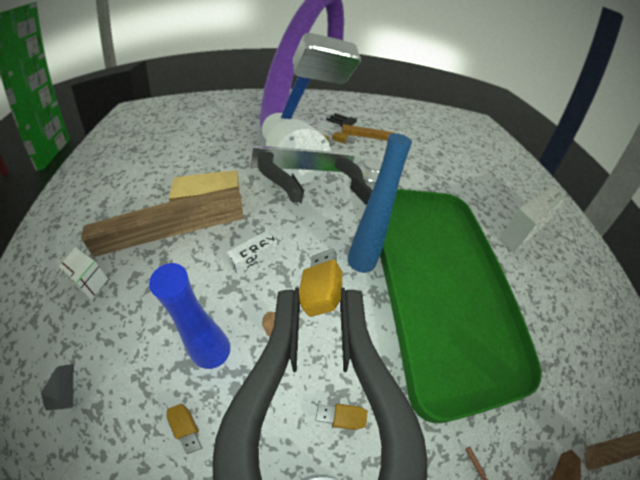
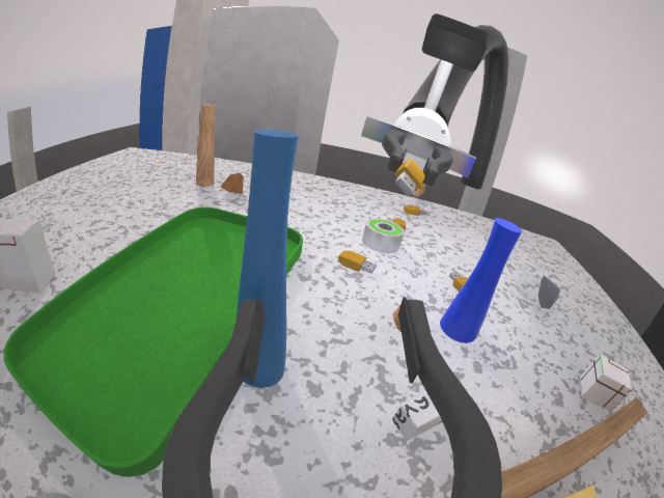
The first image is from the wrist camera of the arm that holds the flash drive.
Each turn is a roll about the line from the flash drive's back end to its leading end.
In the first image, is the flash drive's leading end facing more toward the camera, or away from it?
away
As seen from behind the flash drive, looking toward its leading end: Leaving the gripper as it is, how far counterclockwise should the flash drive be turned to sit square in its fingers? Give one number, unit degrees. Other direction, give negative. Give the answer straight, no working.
-29
